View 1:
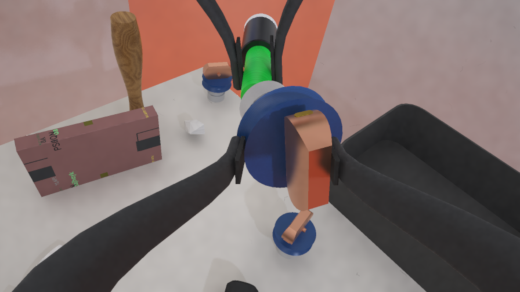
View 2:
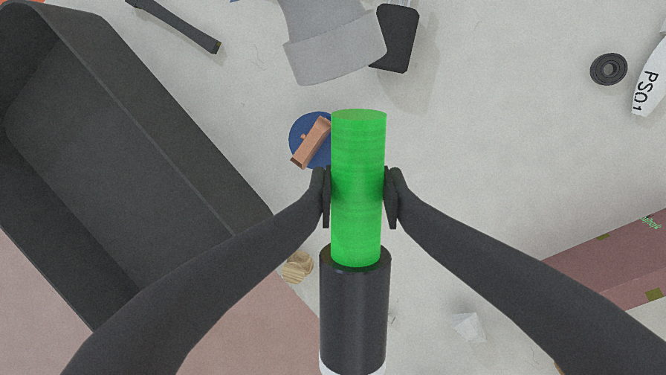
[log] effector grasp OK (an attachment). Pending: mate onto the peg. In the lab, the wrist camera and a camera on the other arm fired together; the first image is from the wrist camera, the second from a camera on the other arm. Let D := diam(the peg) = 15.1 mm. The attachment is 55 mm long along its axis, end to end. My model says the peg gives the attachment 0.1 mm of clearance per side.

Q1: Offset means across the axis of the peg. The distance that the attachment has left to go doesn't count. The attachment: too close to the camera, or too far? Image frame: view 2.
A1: Too close
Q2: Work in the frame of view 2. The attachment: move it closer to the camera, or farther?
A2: Farther
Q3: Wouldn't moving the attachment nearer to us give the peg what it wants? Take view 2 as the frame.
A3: No
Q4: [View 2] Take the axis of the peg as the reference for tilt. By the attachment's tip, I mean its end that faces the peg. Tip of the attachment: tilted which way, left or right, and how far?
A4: 20° to the right
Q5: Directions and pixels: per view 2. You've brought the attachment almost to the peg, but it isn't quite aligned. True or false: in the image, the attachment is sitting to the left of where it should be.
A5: True
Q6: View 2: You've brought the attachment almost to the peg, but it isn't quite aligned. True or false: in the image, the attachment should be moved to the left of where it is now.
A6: False
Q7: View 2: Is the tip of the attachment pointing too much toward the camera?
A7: No
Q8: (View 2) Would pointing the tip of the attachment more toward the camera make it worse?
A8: No
